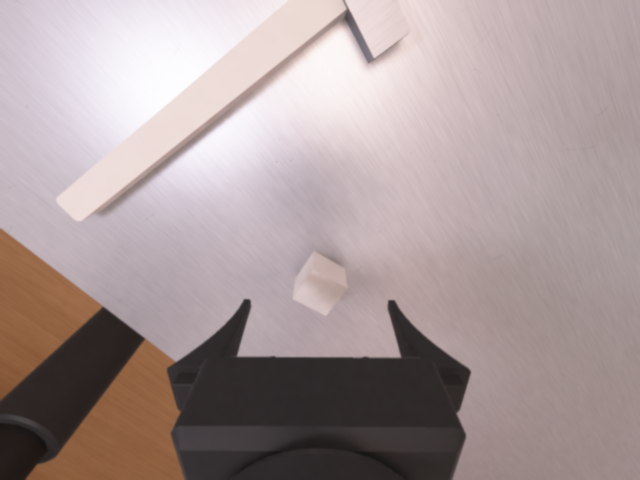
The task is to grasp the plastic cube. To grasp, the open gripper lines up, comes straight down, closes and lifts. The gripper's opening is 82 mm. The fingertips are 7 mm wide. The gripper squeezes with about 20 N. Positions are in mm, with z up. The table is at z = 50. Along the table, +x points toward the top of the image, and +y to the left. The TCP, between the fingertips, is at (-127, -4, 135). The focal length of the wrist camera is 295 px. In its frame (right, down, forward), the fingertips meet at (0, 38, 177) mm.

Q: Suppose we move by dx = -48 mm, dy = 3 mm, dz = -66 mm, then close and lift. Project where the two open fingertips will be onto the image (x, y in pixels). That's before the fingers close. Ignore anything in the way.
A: (269, 302) and (363, 303)

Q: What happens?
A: It slips out as the fingers close.
